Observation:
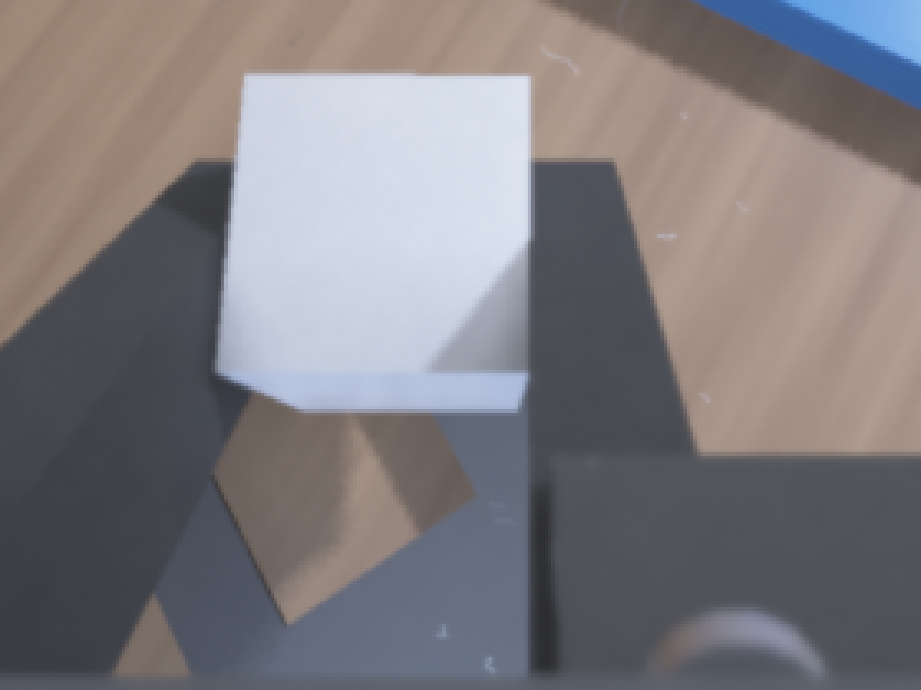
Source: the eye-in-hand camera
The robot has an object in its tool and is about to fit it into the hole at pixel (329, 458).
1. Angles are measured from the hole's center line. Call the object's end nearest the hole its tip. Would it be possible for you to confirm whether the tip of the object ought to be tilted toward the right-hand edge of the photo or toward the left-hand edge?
It ought to be tilted toward the right-hand edge.

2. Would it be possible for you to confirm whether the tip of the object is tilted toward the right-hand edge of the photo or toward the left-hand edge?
It is tilted toward the left-hand edge.

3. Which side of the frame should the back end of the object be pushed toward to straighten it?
Left

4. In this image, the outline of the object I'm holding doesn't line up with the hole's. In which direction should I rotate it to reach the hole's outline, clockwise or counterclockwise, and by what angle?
Counterclockwise, 32°.

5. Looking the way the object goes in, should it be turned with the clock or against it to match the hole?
Against it

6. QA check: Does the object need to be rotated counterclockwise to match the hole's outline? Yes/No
Yes

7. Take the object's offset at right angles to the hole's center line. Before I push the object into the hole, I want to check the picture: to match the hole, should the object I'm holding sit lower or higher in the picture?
lower

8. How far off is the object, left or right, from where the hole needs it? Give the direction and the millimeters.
11 mm right

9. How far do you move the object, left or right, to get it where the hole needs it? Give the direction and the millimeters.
11 mm left

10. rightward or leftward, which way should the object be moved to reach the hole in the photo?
leftward
